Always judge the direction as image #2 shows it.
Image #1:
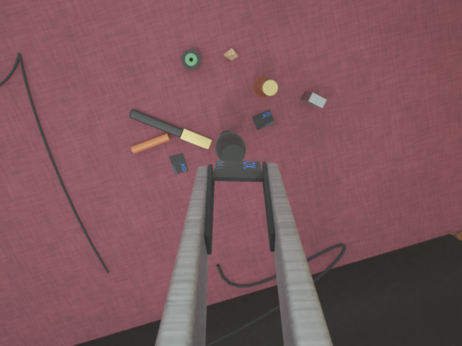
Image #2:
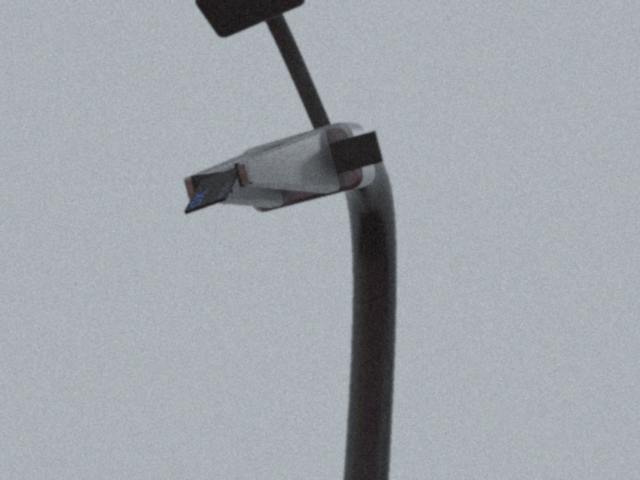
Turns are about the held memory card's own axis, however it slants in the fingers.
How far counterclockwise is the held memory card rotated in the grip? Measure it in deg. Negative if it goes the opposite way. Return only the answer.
4
